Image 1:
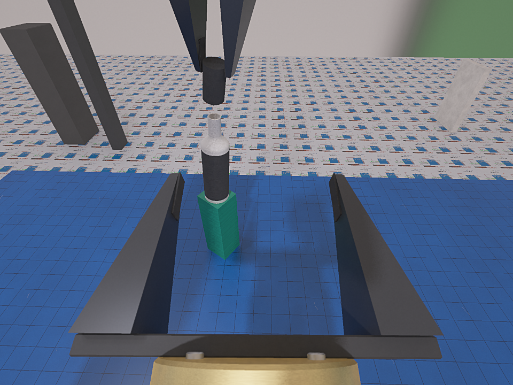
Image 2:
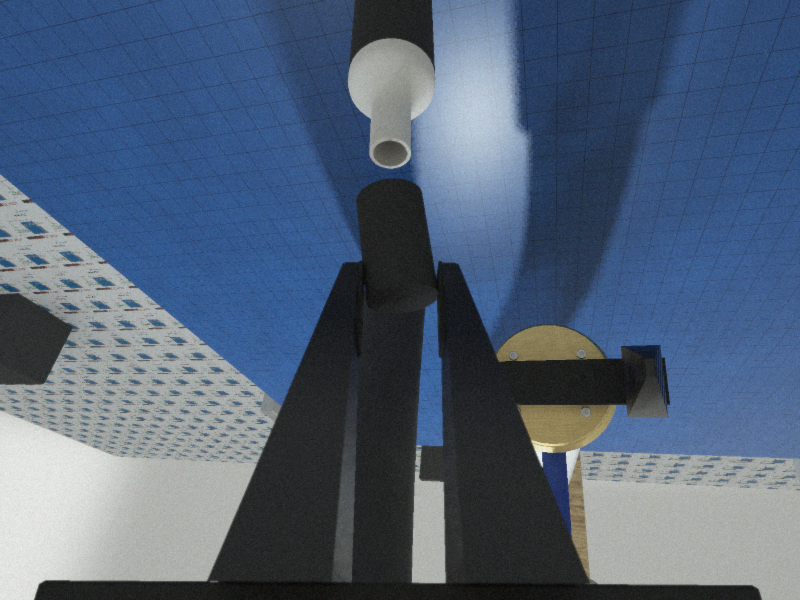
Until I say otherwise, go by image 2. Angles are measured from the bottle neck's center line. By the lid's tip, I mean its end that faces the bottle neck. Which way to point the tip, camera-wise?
Away from the camera.

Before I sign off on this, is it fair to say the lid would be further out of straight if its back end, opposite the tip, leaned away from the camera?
Yes

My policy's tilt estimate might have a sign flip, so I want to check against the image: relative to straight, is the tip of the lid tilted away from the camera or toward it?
The tip is tilted toward the camera.

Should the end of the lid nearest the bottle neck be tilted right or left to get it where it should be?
right

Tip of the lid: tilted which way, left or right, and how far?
7° to the left
